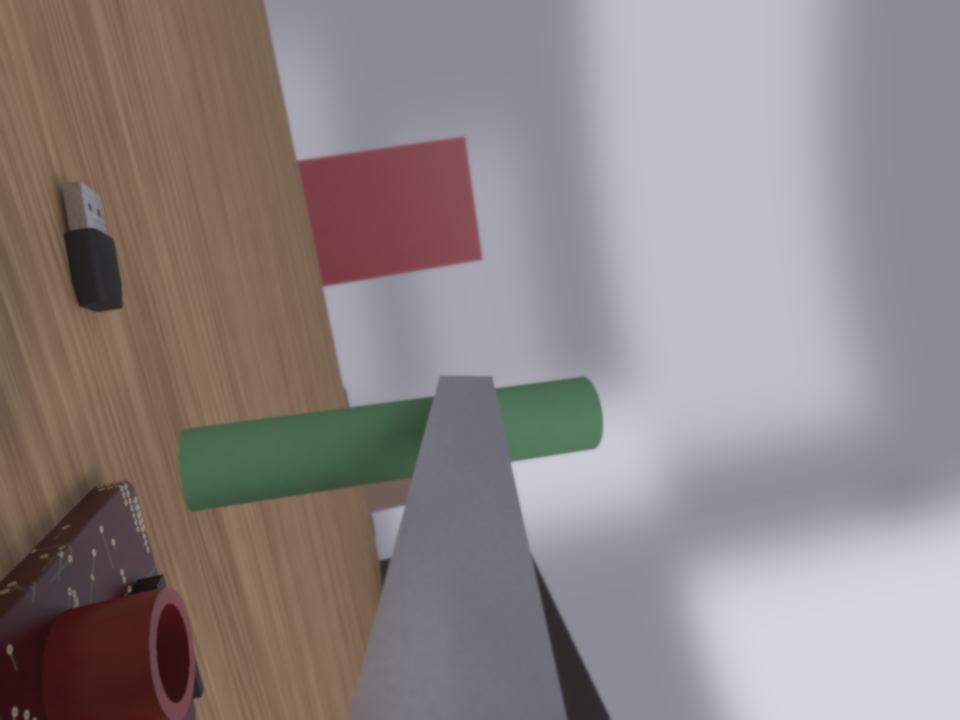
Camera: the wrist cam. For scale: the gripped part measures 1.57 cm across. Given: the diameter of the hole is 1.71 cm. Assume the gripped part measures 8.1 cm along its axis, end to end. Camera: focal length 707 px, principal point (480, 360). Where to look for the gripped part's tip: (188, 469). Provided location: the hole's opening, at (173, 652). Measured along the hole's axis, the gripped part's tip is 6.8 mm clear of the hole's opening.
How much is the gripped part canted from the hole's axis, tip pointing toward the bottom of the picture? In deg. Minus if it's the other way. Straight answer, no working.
-3
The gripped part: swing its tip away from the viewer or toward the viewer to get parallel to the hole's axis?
Away
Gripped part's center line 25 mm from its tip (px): (322, 450)
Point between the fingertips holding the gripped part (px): (465, 415)
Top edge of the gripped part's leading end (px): (184, 429)
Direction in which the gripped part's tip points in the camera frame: [-0.97, 0.12, -0.21]
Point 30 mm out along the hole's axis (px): (339, 614)
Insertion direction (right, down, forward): [-0.97, 0.18, -0.13]
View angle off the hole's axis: 72°
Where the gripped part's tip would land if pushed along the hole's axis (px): (150, 477)
